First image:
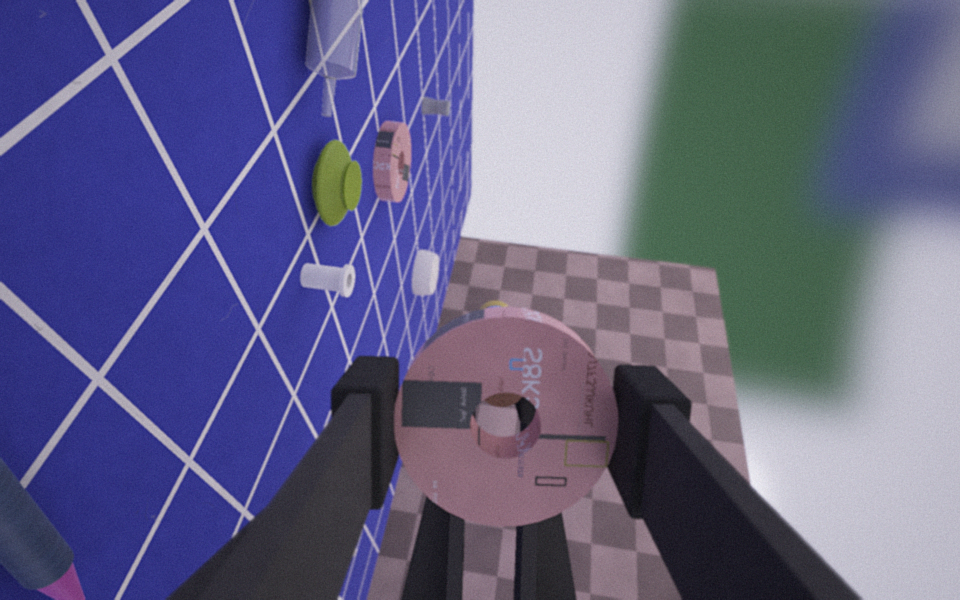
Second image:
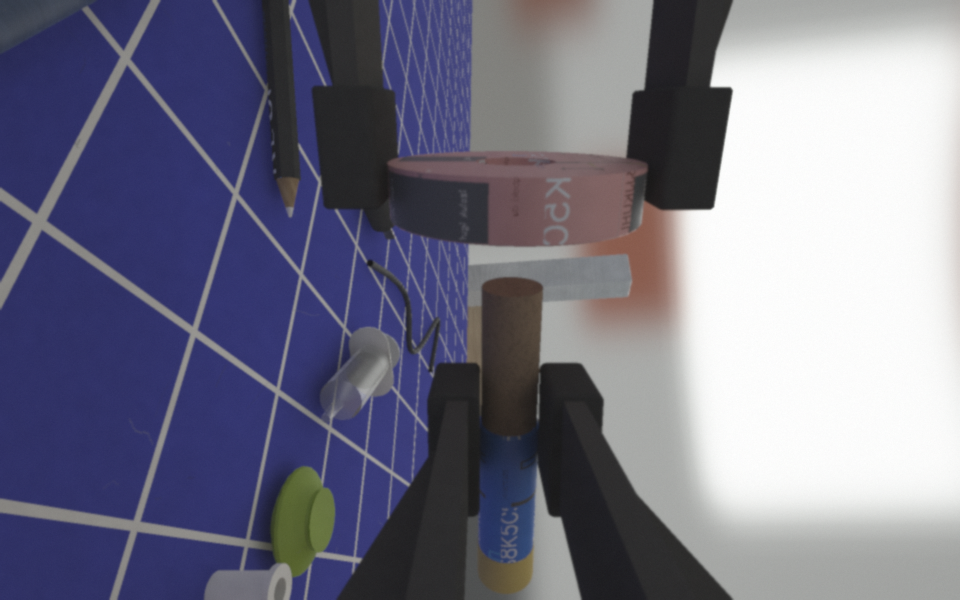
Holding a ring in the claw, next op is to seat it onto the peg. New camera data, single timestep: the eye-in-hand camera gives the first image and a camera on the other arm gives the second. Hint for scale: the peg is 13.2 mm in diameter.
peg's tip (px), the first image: [501, 384]
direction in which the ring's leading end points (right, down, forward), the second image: [0.00, 0.94, 0.35]
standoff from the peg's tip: 15.2 mm
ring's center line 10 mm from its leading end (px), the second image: [515, 166]
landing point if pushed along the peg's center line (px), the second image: [512, 286]
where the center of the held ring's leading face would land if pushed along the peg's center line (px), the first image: [501, 384]

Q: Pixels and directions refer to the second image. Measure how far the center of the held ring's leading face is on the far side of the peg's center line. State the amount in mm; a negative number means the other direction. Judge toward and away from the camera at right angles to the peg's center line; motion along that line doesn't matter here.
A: 0.0
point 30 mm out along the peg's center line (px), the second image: [516, 140]
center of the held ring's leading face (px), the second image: [514, 216]
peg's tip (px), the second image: [512, 286]
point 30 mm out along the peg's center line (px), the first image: [506, 433]
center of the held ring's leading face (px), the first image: [503, 406]

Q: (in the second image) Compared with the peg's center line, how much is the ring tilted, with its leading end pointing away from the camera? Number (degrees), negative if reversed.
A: 0
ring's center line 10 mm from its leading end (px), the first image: [505, 424]

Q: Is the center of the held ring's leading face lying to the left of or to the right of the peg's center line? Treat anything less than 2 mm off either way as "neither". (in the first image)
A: neither
